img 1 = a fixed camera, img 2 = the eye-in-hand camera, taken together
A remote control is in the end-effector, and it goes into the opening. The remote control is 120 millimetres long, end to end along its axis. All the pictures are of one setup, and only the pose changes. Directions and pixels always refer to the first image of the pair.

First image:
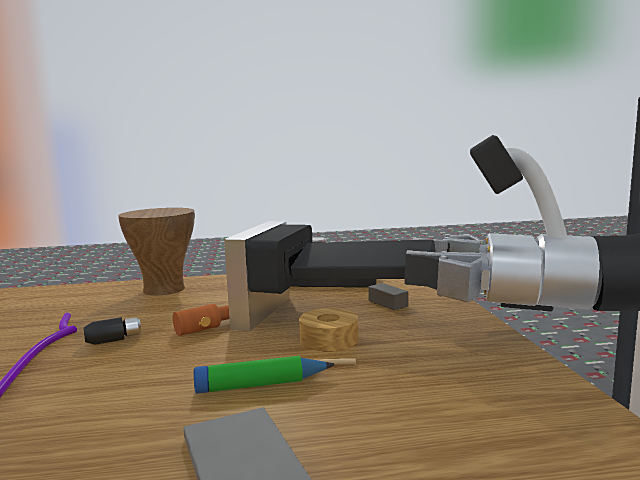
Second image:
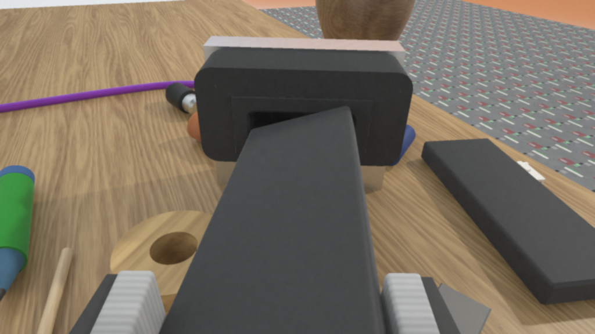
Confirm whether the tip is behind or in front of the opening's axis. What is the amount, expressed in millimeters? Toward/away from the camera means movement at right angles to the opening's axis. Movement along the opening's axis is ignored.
0 mm

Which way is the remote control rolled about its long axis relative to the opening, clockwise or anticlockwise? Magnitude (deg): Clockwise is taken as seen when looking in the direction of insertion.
18 deg anticlockwise

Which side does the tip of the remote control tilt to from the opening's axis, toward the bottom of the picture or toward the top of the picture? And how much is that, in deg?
3 deg down

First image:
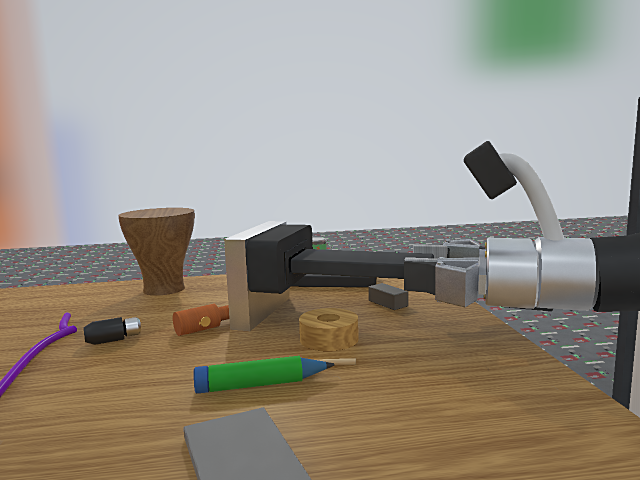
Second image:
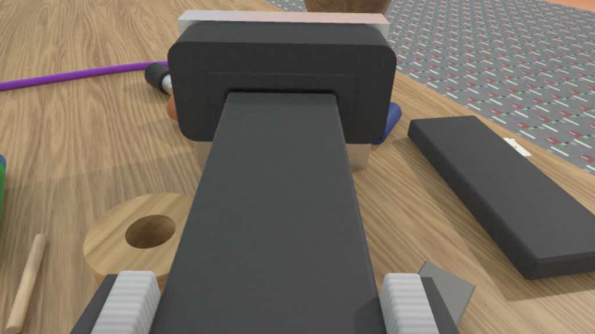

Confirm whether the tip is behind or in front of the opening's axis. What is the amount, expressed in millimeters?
0 mm

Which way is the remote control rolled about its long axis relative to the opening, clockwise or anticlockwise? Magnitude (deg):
0 deg

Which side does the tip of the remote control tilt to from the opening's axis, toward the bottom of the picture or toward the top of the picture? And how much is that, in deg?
0 deg

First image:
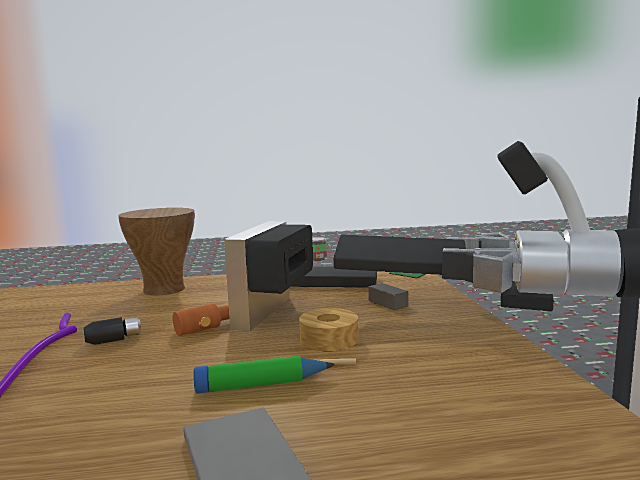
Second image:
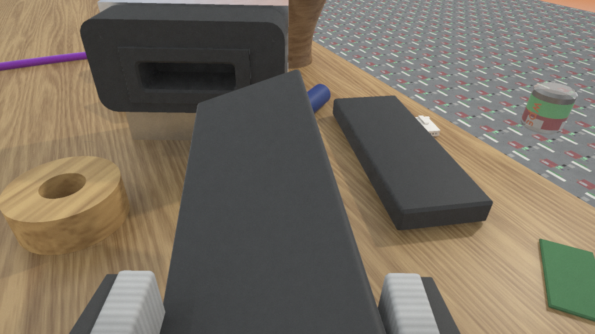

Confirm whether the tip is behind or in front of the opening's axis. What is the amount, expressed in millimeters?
33 mm behind

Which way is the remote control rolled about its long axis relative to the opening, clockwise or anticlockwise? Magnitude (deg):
19 deg anticlockwise

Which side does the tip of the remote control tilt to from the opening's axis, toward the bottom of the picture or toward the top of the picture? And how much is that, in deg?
1 deg up

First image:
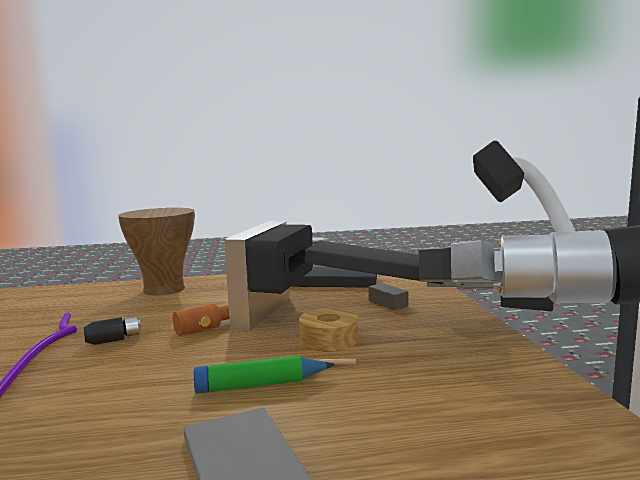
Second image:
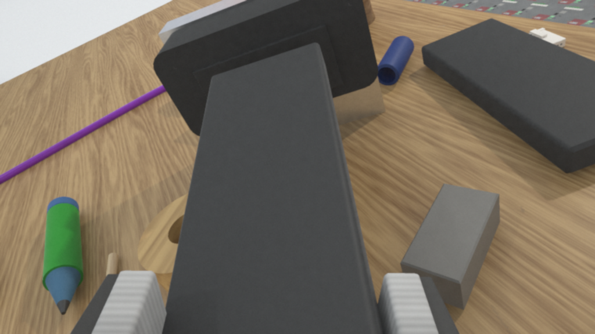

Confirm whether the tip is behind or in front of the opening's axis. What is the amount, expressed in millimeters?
1 mm behind

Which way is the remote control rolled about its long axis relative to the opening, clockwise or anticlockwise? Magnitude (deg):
1 deg clockwise

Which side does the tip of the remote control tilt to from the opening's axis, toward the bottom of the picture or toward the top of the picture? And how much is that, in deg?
6 deg up

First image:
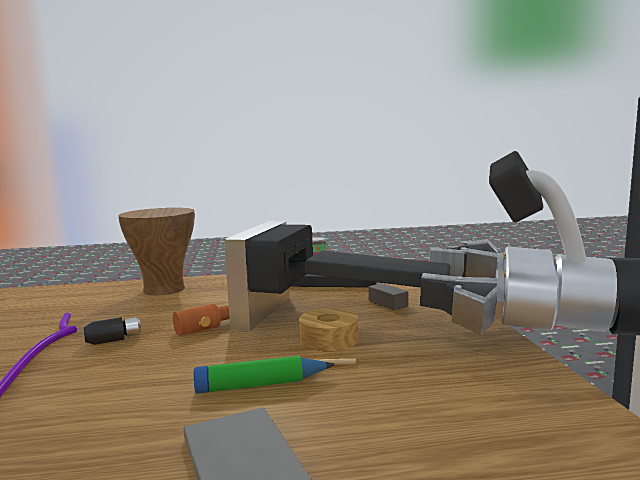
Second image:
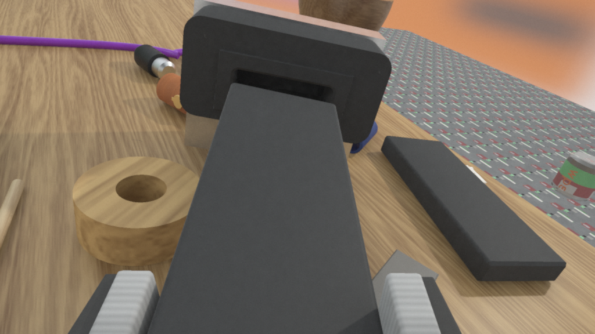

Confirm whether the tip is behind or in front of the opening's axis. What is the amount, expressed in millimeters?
0 mm

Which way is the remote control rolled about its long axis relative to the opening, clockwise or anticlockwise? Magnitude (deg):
1 deg clockwise

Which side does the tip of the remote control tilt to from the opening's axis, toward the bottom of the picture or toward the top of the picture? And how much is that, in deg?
4 deg up

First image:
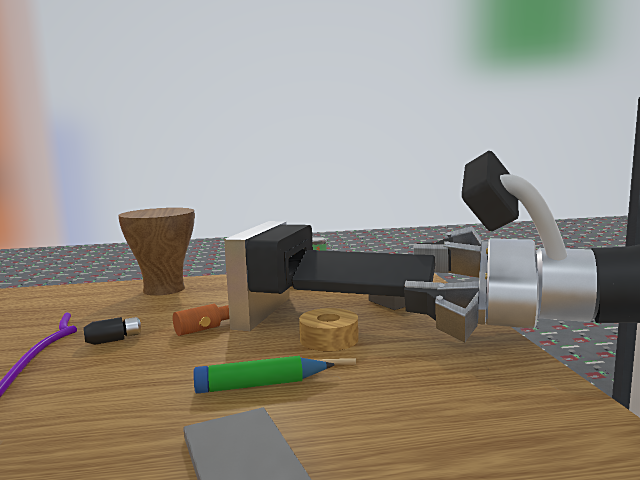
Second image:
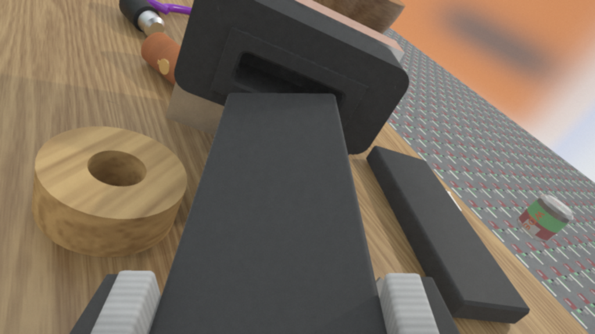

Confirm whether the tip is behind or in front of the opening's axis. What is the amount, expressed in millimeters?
2 mm behind

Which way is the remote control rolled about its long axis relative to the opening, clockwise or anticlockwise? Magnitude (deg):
24 deg anticlockwise

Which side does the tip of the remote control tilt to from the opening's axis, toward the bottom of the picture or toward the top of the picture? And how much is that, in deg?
0 deg
